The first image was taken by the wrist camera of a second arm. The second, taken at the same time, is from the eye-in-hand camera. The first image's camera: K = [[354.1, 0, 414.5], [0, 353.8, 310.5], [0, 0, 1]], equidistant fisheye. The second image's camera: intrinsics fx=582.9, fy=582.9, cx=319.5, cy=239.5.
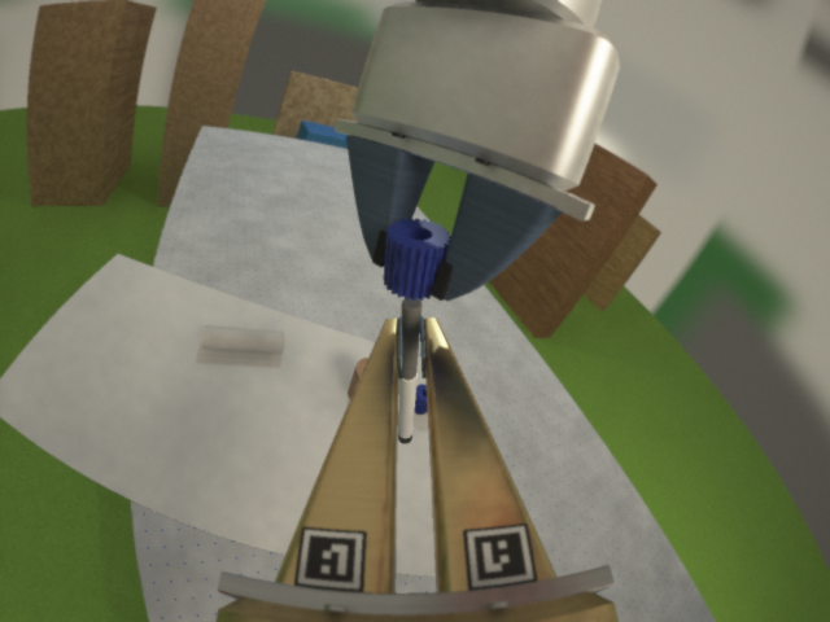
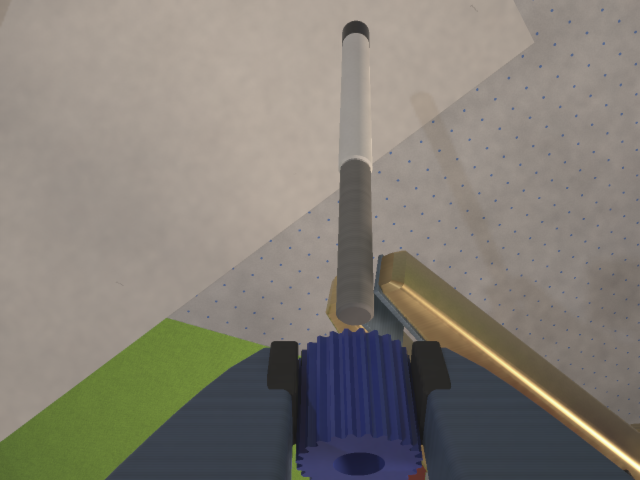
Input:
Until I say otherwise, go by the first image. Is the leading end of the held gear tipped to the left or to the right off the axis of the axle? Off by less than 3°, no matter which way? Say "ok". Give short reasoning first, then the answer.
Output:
Leading end at [412, 281]
20 mm back along its center line: [418, 239]
If it were straight, that would be at [414, 240]
The difference has a component of 3.6 px to the right
At about 2.68 px/mm, that's 3.6 / 2.68 = 1.3 mm
Its rear end leans asin(1.3 / 20) = 4° that way, so its leading end points to the left
Answer: Left
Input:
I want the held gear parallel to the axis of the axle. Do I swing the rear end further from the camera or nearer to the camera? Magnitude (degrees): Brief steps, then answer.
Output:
Leading end at [412, 281]
20 mm back along its center line: [418, 239]
If it were straight, that would be at [414, 240]
The difference has a component of 0.6 px further from the camera
At about 1.42 px/mm, that's 0.6 / 1.42 = 0.4 mm
Its rear end leans asin(0.4 / 20) = 1° that way, so its leading end points nearer to the camera
Answer: Nearer, 1°
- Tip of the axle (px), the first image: [412, 302]
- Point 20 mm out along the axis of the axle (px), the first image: [414, 265]
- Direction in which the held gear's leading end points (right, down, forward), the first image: [-0.11, 0.73, 0.67]
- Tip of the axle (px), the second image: [355, 316]
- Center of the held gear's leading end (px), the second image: [353, 361]
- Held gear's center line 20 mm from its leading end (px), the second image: [358, 449]
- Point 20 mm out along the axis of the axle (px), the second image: [354, 396]
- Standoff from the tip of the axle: 11.7 mm
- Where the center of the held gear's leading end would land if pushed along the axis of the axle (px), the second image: [354, 316]
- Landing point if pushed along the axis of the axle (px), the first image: [411, 302]
